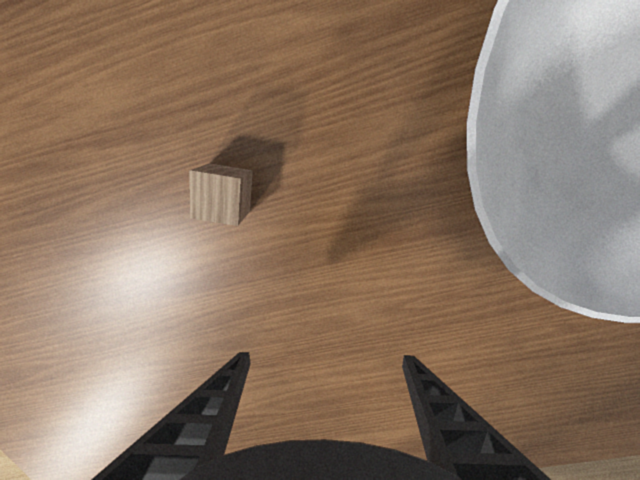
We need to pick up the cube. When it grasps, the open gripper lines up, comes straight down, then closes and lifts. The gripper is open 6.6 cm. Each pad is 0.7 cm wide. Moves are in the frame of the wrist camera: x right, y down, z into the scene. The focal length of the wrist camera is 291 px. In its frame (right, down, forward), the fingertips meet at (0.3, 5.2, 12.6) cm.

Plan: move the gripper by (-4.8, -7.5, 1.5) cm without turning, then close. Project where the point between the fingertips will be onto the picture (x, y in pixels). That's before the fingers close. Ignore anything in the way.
(226, 191)

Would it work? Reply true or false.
true

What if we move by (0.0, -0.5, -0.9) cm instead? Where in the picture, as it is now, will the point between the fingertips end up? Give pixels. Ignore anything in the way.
(326, 355)

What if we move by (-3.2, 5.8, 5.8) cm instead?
(272, 413)

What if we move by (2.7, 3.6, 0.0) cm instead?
(389, 441)

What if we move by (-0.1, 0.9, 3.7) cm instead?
(322, 347)
